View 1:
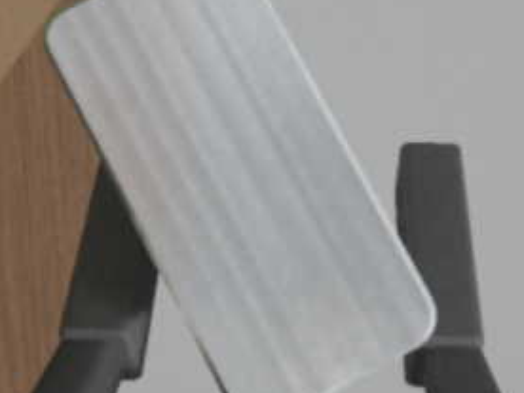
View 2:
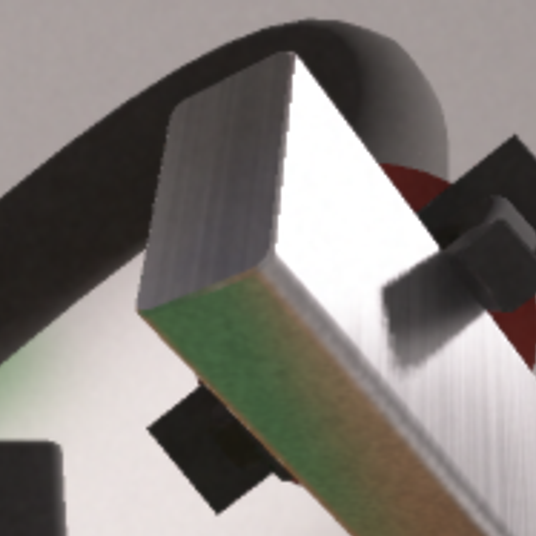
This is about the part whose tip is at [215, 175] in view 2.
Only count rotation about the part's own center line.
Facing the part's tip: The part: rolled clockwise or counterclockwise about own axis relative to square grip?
clockwise
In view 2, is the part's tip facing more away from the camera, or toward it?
toward
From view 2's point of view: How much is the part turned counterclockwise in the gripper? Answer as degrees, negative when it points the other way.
-30
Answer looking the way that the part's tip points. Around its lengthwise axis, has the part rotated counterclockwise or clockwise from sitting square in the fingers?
counterclockwise
